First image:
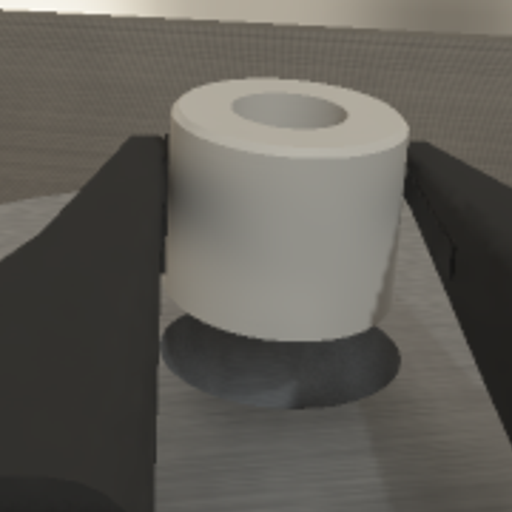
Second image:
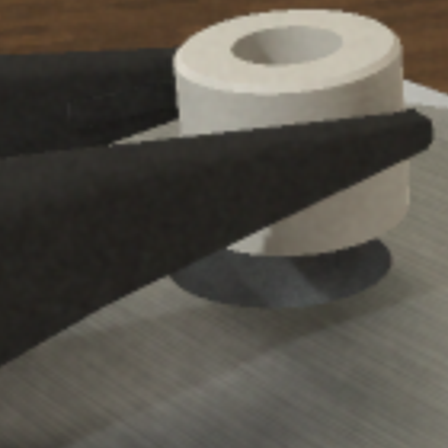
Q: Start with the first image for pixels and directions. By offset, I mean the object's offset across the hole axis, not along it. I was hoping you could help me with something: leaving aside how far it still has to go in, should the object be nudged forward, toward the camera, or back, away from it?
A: forward

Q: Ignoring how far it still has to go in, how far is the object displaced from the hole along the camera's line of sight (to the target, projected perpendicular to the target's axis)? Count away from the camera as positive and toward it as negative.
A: +3.7 mm

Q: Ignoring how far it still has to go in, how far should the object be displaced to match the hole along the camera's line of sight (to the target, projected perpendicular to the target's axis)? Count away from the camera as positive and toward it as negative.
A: -3.7 mm

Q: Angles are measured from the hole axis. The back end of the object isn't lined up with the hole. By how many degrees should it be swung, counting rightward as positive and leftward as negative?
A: -2°

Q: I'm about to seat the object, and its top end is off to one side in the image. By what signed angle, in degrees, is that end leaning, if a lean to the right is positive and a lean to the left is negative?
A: 2°

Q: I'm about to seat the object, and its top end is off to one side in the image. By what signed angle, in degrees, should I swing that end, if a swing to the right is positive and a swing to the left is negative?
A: -2°

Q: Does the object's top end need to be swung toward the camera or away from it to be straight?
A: The top end needs to be swung away from the camera.

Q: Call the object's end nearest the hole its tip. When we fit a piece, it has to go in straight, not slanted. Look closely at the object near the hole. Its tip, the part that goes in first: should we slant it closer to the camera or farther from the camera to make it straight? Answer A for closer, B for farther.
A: A
